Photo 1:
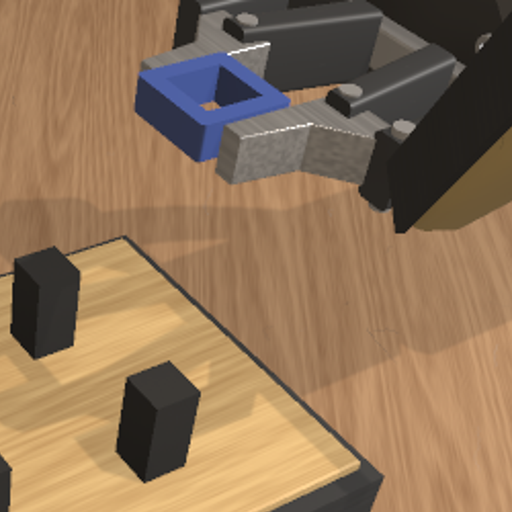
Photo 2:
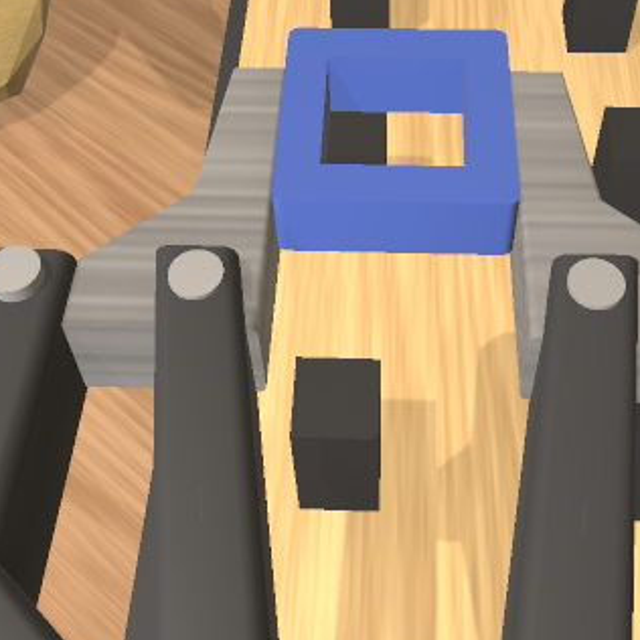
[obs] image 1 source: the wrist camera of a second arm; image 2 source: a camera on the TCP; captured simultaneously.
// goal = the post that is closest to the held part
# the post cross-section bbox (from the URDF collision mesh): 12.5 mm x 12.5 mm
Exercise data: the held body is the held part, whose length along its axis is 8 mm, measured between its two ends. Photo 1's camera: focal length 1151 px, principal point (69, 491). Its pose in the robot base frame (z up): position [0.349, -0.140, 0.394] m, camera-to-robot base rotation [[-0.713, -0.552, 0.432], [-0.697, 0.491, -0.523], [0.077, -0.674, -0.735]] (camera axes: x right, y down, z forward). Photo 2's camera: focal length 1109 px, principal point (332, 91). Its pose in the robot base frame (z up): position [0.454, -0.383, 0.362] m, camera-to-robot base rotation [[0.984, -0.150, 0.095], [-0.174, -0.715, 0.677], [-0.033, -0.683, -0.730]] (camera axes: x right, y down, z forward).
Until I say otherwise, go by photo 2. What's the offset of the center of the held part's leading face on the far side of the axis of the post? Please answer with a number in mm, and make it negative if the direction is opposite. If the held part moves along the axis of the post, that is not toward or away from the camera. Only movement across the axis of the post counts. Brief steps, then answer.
Photo 2: lower end at (395, 163), post at (336, 397)
Photo 1: lower end at (207, 124), post at (163, 384)
Let g be the gap along the axis, d the offset away from photo 2's camera, and s the offset to the right in photo 2
s ≈ 7.7 mm
In photo 2 it looks 22.0 mm out along the axis: 0.47 g + 0.88 d - 0.04 s = 22.0
In photo 1 it looks 52.3 mm out along the axis: 0.75 g - 0.48 d + 0.46 s = 52.3
Solving: g = 60.5 mm, d = -7.0 mm
So: -7.0
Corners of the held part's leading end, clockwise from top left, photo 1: (131, 110), (217, 87), (284, 138), (196, 164)
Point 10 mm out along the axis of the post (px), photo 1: (169, 351)
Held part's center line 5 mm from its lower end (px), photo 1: (211, 101)
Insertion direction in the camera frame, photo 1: [-0.08, 0.67, 0.73]
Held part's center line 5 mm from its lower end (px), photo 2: (396, 130)
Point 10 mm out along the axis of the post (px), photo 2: (334, 361)
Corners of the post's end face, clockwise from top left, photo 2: (296, 356), (381, 359), (379, 439), (289, 436)
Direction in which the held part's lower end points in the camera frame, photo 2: [0.03, 0.68, 0.73]
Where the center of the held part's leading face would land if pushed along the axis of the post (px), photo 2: (391, 440)
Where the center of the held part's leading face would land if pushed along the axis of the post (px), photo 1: (165, 356)

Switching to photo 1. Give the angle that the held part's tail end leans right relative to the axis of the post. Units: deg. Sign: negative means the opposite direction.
0

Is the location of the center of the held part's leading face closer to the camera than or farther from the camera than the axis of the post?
Farther

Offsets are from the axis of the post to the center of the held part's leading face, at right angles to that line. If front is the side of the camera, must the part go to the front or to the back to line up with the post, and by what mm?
To the front, 10.2 mm.
